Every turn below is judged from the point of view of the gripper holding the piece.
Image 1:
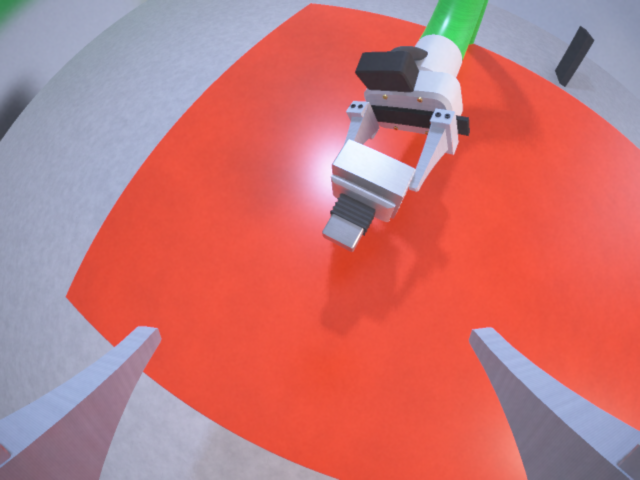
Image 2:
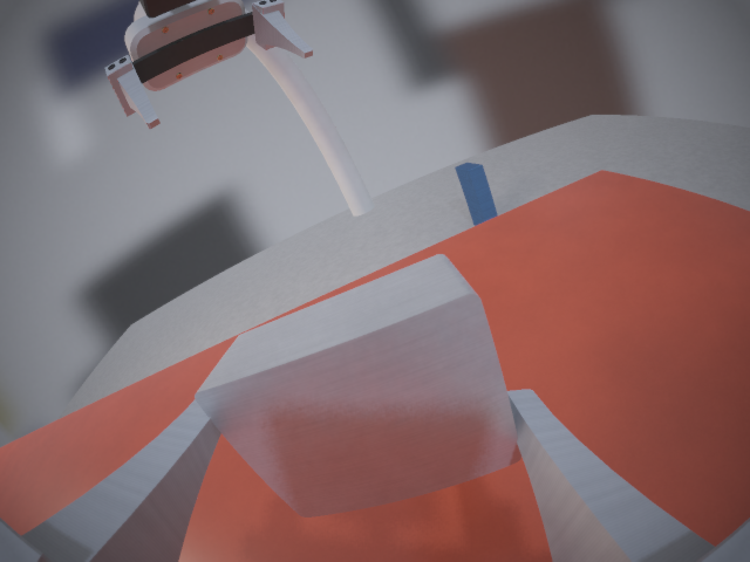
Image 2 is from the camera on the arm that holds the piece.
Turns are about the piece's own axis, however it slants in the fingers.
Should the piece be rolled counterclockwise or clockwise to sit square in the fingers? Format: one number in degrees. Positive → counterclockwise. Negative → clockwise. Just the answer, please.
-23.1

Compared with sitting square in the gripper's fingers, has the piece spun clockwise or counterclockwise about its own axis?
counterclockwise
